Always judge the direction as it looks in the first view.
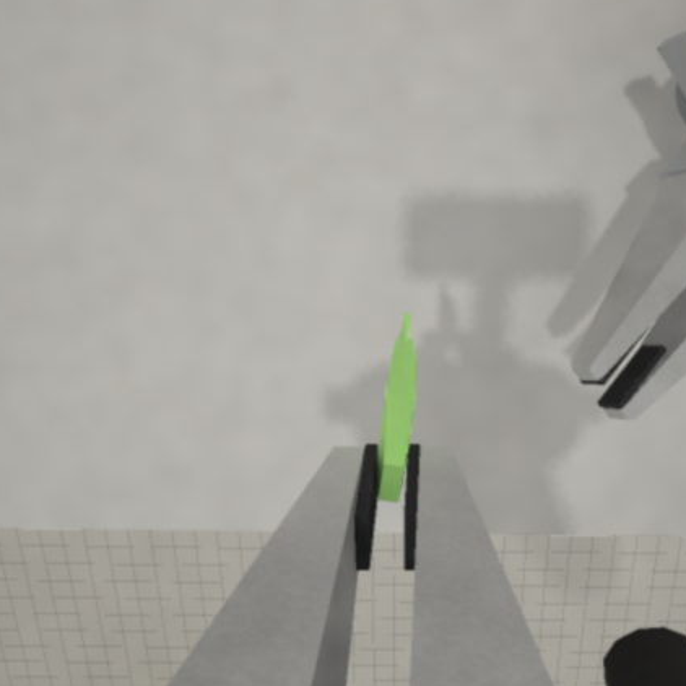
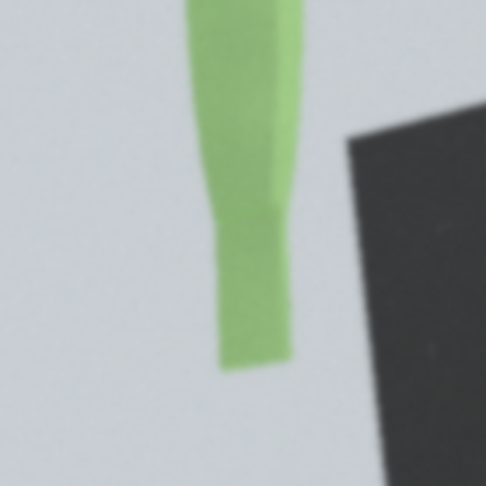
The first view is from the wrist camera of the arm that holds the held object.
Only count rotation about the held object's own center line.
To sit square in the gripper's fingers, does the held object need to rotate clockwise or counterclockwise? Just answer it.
Counterclockwise
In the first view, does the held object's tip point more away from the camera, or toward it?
Away
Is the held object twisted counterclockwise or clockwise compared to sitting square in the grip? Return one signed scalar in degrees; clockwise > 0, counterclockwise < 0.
+9
